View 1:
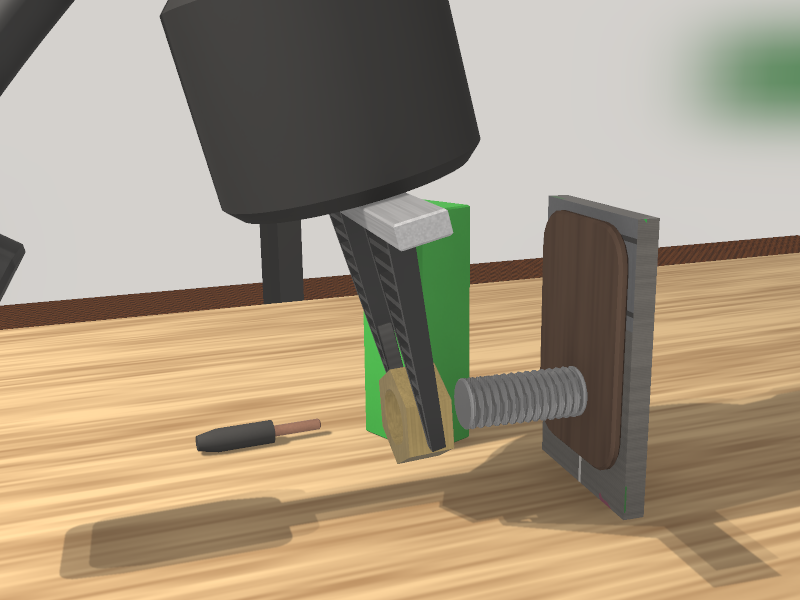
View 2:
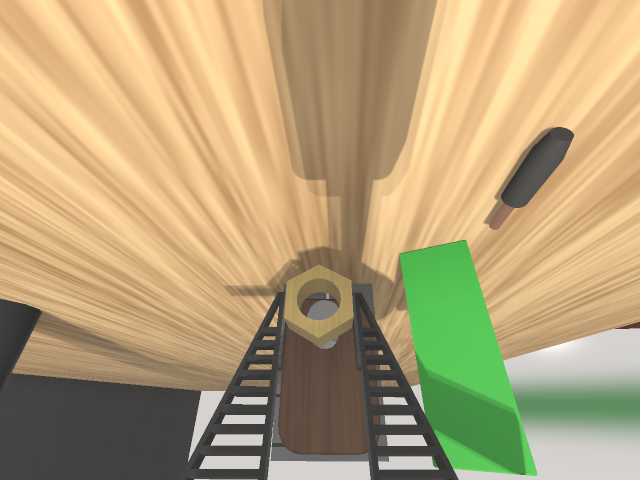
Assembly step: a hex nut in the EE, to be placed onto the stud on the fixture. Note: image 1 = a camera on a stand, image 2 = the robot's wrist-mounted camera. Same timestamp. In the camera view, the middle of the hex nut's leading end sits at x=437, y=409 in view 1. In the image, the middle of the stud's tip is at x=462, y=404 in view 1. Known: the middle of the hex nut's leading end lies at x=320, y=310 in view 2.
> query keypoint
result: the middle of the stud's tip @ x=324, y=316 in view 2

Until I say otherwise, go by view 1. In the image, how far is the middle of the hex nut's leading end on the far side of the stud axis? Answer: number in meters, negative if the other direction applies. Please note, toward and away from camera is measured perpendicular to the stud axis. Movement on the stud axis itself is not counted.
-0.002
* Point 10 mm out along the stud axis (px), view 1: x=430, y=407
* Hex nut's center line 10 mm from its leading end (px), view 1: x=405, y=415
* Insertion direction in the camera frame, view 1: [0.96, -0.08, 0.27]
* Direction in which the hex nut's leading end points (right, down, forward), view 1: [0.95, -0.15, 0.29]
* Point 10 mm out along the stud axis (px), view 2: x=324, y=309
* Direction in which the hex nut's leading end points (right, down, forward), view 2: [0.05, 0.56, 0.83]
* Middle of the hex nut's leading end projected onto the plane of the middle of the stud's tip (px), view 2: x=320, y=316
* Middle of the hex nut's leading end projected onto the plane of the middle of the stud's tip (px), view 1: x=464, y=406
